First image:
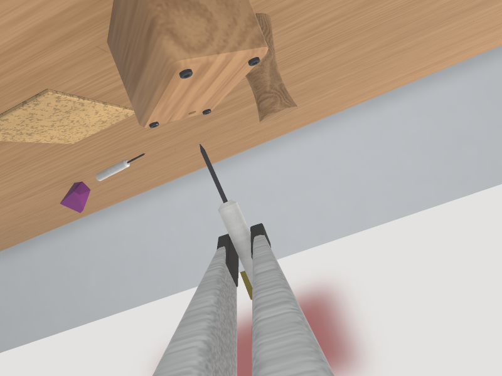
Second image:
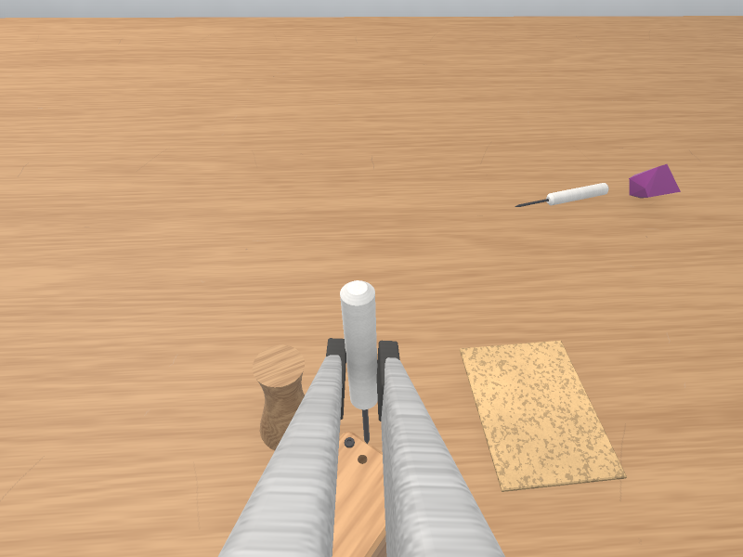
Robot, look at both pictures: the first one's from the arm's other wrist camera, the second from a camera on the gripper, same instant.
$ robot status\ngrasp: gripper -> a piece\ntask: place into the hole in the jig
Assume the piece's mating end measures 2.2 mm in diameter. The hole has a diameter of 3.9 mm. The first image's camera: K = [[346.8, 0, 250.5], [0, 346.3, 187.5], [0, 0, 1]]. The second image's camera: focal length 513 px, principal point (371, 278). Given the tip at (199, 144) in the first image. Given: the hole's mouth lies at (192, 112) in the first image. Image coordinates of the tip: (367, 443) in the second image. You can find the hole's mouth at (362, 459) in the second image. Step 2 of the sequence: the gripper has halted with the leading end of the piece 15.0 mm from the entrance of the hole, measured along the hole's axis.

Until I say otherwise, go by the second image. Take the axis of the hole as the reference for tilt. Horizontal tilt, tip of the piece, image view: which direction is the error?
Right
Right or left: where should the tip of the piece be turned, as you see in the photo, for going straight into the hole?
left
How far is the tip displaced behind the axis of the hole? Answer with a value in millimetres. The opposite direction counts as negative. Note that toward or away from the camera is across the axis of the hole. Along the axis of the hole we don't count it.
-1.1
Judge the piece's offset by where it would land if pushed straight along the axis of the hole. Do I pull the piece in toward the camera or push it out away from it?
Push it out away from the camera, 1.1 mm.
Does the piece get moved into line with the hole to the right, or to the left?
left
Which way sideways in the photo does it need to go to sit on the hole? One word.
left
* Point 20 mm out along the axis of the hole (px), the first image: (207, 152)
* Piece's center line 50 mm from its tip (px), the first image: (243, 242)
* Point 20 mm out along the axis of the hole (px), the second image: (362, 434)
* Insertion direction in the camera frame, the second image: [-0.02, 0.72, 0.70]
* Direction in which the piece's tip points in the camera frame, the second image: [0.03, 0.72, 0.69]
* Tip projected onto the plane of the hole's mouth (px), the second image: (366, 462)
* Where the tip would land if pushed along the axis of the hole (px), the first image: (188, 113)
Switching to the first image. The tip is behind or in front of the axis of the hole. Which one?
In front
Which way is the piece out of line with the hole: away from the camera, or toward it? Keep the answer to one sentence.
It is out of line toward the camera.
